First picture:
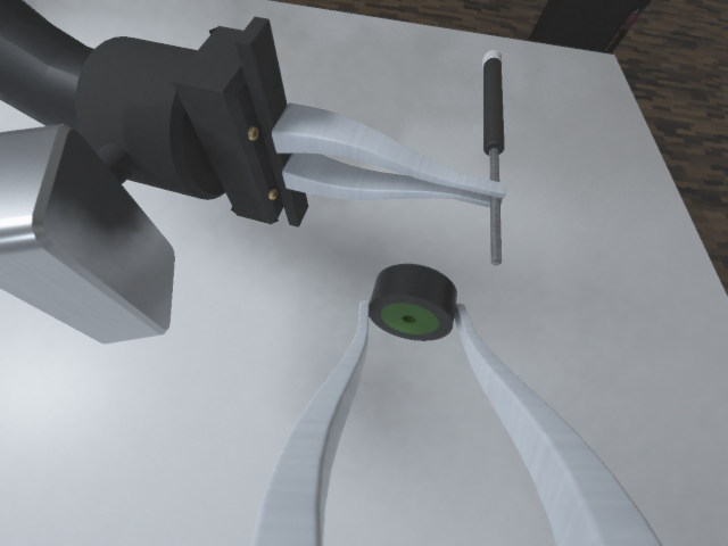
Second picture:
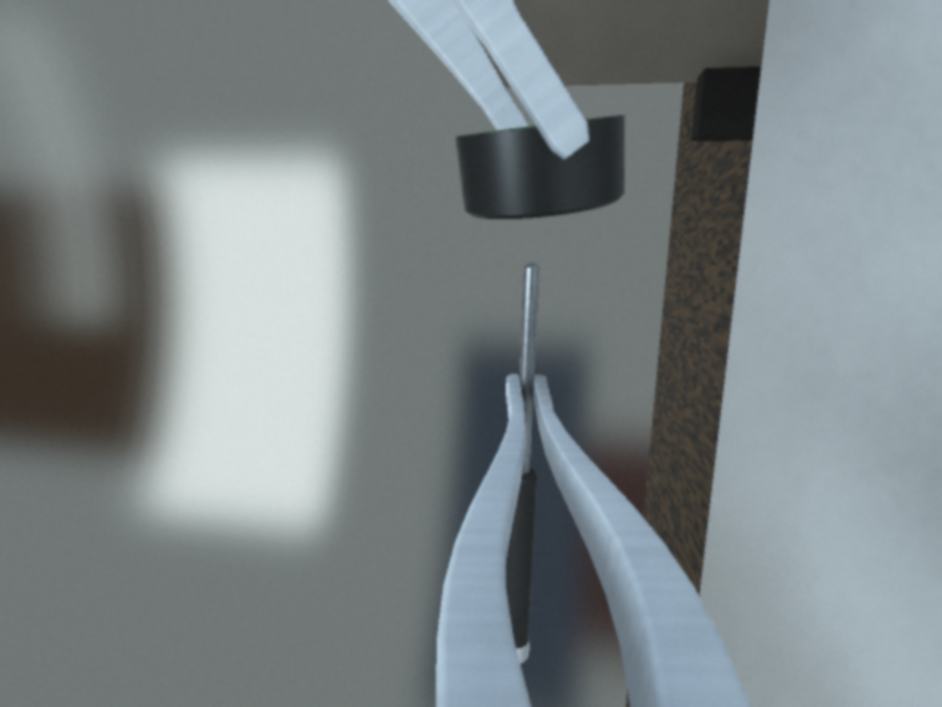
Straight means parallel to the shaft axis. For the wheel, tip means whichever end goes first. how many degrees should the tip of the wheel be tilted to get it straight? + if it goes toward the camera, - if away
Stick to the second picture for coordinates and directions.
+7°
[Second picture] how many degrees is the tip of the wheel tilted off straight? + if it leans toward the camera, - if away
-7°
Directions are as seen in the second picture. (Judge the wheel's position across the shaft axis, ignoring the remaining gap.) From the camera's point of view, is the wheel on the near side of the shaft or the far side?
The near side.
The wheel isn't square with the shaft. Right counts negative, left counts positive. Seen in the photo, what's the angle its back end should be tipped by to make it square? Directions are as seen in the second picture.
-6°
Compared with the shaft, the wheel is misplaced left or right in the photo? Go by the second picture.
Right
